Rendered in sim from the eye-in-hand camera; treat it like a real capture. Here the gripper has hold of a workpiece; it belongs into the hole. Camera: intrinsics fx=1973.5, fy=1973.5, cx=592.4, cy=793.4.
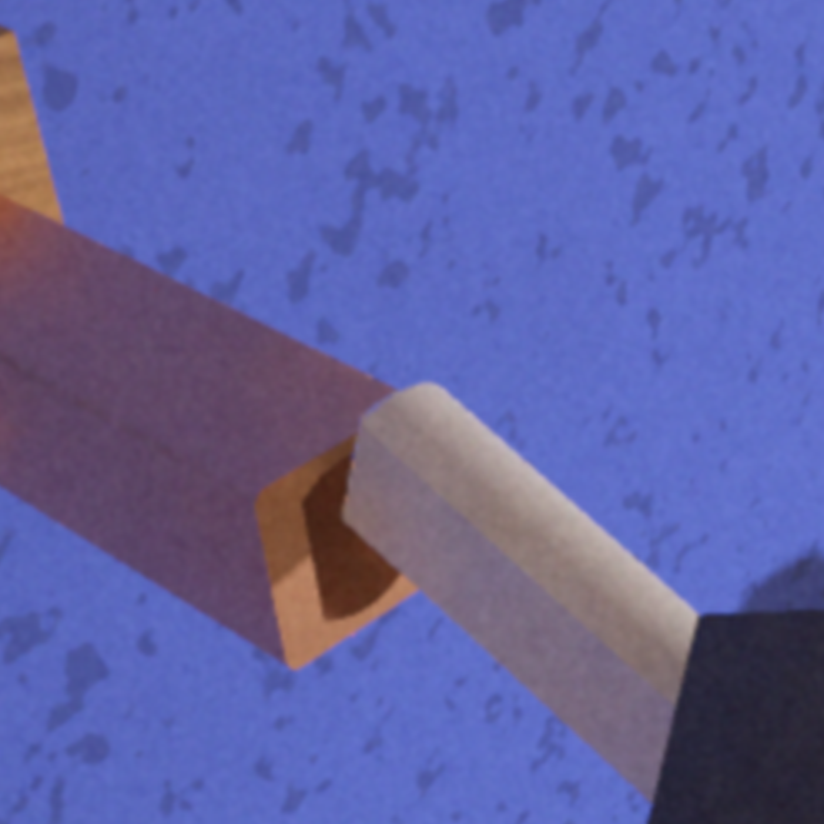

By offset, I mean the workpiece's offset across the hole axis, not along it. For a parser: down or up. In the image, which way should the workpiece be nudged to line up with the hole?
down
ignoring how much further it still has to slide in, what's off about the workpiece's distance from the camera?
it's too close
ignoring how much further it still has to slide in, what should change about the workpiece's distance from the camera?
make it farther
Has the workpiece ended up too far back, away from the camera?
No
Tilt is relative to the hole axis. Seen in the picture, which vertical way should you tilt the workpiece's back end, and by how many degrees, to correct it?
Up, 13°
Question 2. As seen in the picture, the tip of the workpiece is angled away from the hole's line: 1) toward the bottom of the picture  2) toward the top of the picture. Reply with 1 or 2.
2
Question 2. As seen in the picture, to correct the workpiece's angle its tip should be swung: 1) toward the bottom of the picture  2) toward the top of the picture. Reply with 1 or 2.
1
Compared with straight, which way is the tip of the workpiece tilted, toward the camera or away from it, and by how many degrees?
Toward the camera, 15°
